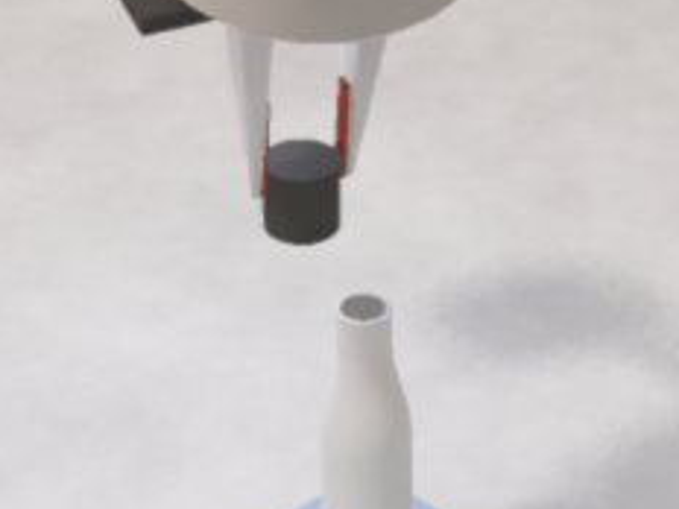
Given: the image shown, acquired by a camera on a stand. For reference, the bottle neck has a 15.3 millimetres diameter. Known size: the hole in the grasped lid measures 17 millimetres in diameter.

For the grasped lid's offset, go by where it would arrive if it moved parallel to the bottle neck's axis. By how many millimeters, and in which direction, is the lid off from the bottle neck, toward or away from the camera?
11.8 mm away from the camera

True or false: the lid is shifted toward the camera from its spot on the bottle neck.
False

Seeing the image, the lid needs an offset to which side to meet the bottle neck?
The right

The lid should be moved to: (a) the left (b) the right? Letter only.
b

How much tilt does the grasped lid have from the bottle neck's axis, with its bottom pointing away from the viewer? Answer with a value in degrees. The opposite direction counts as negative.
0
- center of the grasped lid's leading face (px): (302, 224)
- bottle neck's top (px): (363, 307)
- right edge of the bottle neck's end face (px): (392, 307)
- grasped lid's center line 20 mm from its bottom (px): (301, 160)
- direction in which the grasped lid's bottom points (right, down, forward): [0.04, 0.91, 0.40]
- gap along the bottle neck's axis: 18.8 mm
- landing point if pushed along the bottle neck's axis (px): (304, 282)
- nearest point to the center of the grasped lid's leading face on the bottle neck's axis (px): (362, 248)
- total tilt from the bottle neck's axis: 1 degree
